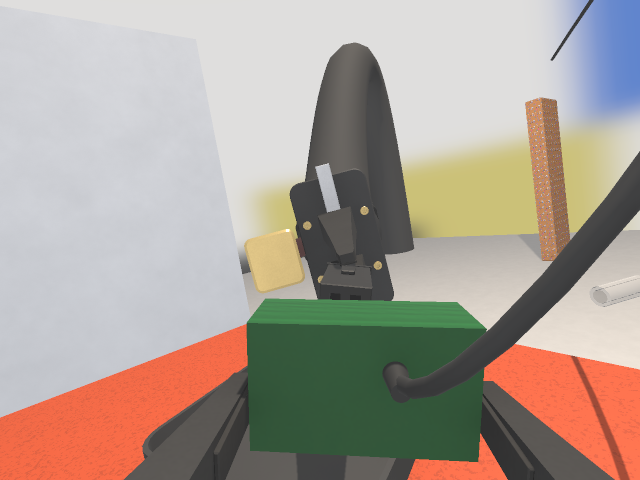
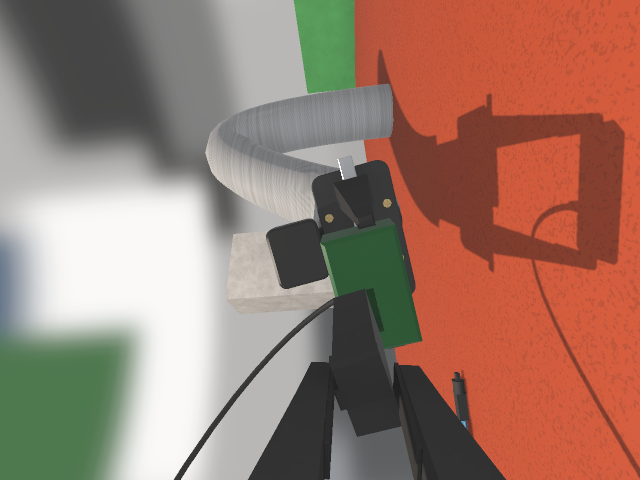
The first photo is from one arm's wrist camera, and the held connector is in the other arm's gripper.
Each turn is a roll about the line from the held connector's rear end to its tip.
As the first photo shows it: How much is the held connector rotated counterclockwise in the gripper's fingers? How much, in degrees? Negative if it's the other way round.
-18.3
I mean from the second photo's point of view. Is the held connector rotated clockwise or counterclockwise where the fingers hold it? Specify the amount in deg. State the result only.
counterclockwise, 18.3 deg
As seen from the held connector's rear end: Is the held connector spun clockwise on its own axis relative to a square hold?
no
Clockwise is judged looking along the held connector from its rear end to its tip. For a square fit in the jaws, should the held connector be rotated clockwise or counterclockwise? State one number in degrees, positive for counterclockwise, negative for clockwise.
-18.3
